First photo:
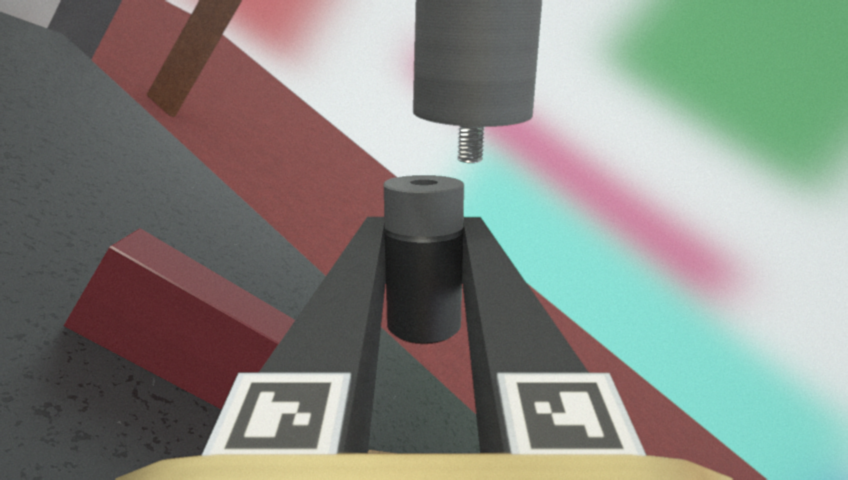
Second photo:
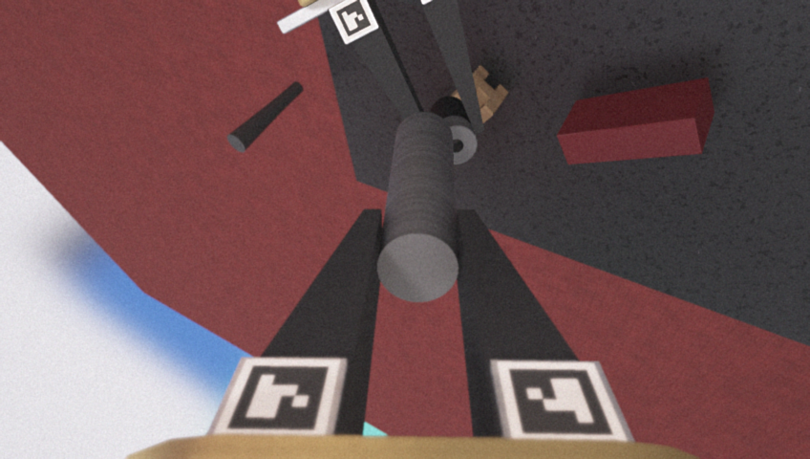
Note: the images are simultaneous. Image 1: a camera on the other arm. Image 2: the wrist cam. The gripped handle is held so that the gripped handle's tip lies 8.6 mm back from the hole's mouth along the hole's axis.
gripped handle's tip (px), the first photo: [469, 159]
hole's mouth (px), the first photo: [423, 182]
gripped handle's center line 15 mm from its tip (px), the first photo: [473, 90]
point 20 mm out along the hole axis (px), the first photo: [423, 102]
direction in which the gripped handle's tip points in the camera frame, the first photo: [-0.01, 0.90, 0.44]
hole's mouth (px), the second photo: [456, 145]
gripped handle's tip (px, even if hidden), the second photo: [424, 133]
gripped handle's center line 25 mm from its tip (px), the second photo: [423, 151]
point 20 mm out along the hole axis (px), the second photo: [460, 164]
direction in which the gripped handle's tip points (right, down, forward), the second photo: [0.05, -0.47, 0.88]
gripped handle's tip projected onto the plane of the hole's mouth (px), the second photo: [423, 125]
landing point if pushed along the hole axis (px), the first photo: [468, 197]

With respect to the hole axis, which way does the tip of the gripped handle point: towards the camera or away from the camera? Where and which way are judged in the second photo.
away

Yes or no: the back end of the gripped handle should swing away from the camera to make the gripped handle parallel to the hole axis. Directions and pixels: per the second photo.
yes

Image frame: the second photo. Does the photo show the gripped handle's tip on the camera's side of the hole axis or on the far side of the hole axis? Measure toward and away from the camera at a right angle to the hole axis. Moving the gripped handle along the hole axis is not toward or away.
camera's side
